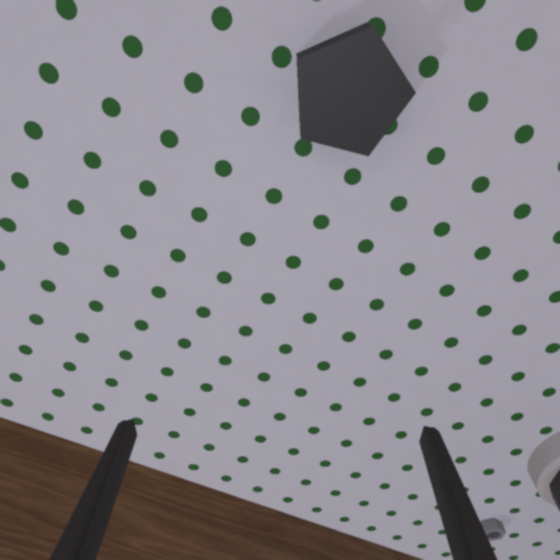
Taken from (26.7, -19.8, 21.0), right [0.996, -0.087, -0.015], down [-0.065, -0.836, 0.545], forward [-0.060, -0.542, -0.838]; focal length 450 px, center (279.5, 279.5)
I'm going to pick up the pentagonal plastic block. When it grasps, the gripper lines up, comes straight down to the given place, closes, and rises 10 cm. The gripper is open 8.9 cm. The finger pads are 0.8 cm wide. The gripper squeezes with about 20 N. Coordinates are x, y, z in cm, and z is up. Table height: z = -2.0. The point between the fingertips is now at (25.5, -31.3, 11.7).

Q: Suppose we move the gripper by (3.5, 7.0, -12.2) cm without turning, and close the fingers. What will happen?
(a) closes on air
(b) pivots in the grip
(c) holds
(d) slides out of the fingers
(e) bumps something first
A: c

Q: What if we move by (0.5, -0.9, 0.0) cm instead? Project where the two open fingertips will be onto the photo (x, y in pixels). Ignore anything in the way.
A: (159, 444) and (434, 451)

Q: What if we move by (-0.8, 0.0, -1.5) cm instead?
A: (124, 392) and (385, 398)

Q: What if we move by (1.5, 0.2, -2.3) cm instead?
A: (195, 365) and (448, 371)

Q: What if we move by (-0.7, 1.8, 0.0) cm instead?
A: (98, 386) and (403, 393)

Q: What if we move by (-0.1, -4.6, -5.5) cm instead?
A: (192, 395) and (381, 399)

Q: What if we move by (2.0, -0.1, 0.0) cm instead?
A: (198, 424) and (484, 431)

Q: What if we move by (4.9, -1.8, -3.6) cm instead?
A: (294, 377) and (520, 382)
